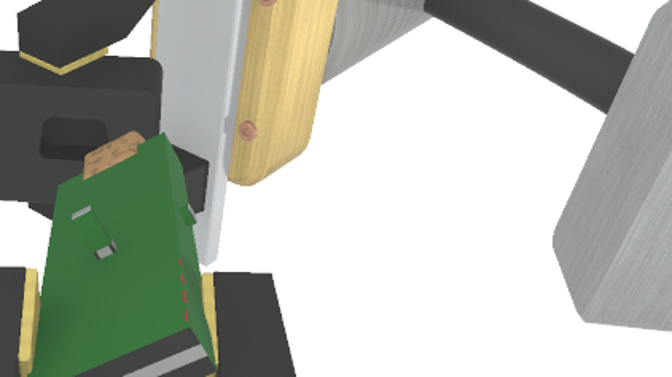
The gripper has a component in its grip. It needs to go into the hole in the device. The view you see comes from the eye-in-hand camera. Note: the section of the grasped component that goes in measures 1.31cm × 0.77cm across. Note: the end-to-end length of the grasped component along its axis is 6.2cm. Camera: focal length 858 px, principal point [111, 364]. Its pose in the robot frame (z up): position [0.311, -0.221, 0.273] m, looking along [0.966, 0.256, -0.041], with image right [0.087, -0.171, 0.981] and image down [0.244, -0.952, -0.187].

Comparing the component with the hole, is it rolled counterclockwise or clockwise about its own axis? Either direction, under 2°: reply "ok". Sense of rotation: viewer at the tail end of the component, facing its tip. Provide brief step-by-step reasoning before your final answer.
Across its tip, its midline runs from [89, 175] to [150, 144]
Matched to the hole, that would run from [84, 158] to [154, 160]
So it's rolled about 30° counterclockwise
Answer: counterclockwise

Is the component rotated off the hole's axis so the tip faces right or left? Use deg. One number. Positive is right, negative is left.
-2

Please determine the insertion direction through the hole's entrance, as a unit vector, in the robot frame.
[0.53, 0.83, 0.17]

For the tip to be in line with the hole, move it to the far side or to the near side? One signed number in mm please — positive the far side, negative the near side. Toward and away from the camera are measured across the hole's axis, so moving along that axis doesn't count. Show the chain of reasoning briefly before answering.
Tip at [119, 159], hole at [74, 140]
Gap along the axis ≈ 22.5 mm
Pushed straight in, it lands at [126, 99]
Its miss has a component of 48.9 px to the near side
Scale that way ≈ 4.59 px/mm
Offset = 48.9 / 4.59 = 10.7 mm
Answer: +10.7

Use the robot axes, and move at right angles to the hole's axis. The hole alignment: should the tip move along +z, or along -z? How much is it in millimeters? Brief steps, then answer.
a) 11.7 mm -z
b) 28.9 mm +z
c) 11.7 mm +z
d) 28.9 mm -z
Move right ≈ -8.9 mm, along [0.18, -0.30, 0.94]
Move to the far side ≈ 10.6 mm, along [0.83, -0.47, -0.31]
z: -8.9 × 0.94 + 10.6 × -0.31 = -11.7 mm
Answer: a

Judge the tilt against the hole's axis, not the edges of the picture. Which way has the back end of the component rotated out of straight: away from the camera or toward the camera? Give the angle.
Toward the camera, 6°

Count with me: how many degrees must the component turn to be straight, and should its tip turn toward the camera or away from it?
6 degrees, toward the camera.

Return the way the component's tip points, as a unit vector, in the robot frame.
[0.61, 0.79, 0.09]

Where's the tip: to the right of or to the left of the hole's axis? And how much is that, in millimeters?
8.9 mm right
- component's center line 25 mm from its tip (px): [119, 230]
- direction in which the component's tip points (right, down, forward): [0.01, -0.62, 0.78]
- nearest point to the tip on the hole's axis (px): [62, 202]
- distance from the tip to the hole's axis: 13.9 mm
